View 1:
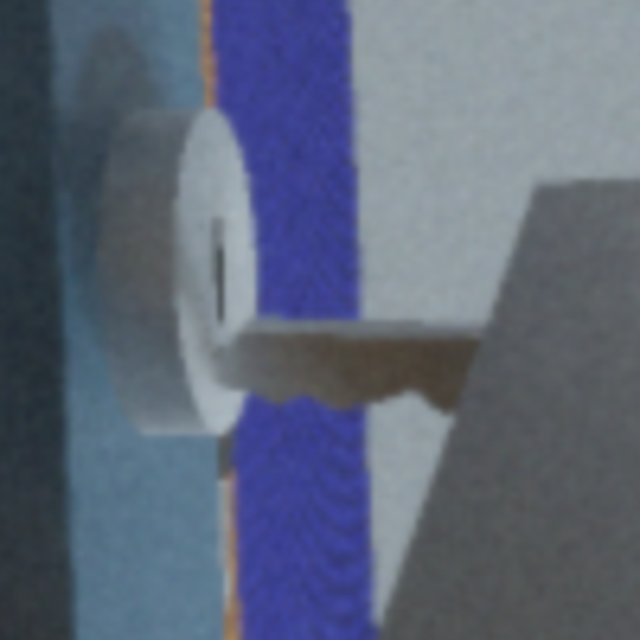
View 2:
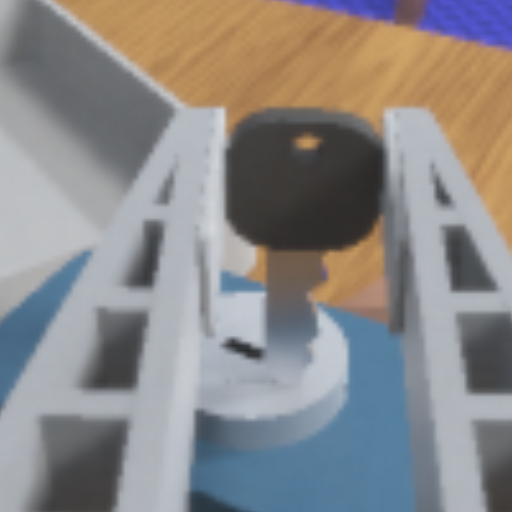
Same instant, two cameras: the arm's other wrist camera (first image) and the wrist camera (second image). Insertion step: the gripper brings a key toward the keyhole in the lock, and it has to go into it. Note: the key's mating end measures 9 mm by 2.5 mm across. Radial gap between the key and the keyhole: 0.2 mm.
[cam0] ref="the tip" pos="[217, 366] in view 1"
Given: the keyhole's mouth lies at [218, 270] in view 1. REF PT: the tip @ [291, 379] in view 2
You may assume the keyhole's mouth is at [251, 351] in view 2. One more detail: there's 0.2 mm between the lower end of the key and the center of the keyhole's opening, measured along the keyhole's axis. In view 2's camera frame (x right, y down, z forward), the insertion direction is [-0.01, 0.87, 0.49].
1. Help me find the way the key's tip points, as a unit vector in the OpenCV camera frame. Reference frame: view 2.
[-0.05, 0.85, 0.52]
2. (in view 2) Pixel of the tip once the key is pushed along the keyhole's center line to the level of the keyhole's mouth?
[291, 380]
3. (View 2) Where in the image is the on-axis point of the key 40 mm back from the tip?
[305, 157]
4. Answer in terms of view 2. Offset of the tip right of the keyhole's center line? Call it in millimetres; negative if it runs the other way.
+6.0
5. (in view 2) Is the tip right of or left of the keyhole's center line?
right
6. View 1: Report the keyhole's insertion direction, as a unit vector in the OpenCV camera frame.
[-1.00, 0.03, 0.02]
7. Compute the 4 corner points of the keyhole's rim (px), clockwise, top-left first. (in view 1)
[212, 219], [220, 218], [224, 321], [216, 323]
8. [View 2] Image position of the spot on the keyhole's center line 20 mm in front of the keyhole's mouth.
[249, 247]
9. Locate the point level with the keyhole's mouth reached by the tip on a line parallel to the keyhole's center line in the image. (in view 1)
[215, 366]
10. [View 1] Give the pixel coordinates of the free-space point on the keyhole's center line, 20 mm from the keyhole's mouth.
[438, 264]
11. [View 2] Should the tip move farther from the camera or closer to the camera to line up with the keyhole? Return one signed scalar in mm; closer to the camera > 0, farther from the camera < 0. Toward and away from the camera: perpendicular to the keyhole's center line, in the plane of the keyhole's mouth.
-6.6
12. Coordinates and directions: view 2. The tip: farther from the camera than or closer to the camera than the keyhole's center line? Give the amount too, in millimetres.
closer, 6.6 mm
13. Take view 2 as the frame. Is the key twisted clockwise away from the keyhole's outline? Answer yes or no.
No
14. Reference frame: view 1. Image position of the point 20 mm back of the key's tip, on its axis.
[440, 371]
